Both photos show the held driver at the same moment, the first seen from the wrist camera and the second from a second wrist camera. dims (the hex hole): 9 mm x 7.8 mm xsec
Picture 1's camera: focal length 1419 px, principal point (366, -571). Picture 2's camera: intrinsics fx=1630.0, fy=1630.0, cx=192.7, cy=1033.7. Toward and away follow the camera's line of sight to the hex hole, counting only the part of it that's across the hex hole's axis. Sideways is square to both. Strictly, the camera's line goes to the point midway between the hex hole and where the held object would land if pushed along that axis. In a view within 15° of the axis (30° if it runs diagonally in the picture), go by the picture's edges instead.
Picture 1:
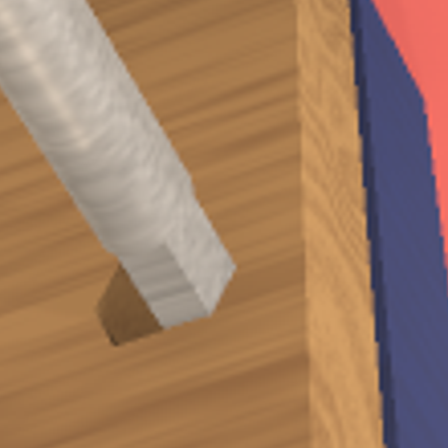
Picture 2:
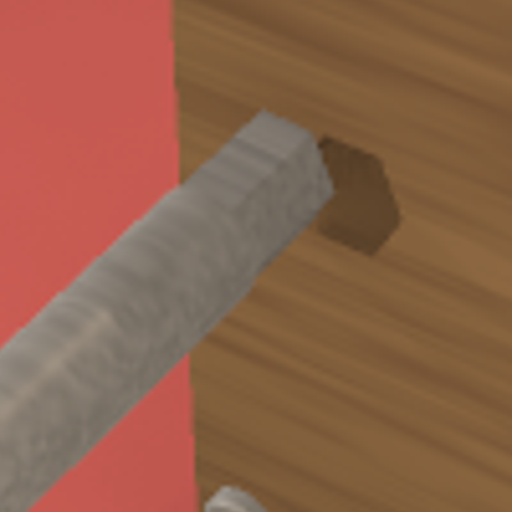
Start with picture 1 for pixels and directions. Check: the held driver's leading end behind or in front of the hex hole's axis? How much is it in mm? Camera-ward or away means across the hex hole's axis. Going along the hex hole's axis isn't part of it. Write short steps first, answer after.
Picture 1: tip at (192, 284), hex hole at (141, 294)
Picture 2: tip at (290, 164), hex hole at (349, 197)
Let g be the gap along the axis, d the offset away from picture 1's camera, and s the offset to the right in picture 1
s ≈ 3.7 mm
In picture 1 it looks -2.3 mm out along the axis: 0.69 g + 0.72 d - 0.01 s = -2.3
In picture 2 it looks -4.5 mm across the axis (right is positive): 0.93 d - 0.38 s = -4.5
Solving: g = 0.2 mm, d = -3.3 mm
So: 3.3 mm in front
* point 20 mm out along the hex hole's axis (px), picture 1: (36, 144)
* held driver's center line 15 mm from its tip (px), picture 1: (120, 167)
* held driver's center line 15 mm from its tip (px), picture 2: (163, 287)
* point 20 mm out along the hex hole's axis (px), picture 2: (184, 363)
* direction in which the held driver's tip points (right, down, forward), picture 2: [0.60, -0.73, 0.32]
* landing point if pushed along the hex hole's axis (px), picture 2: (292, 162)
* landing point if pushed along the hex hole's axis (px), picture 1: (193, 286)

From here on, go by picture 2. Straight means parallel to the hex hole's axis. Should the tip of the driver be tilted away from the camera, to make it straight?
Yes

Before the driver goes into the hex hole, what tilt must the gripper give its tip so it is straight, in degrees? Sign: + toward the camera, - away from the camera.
-2°
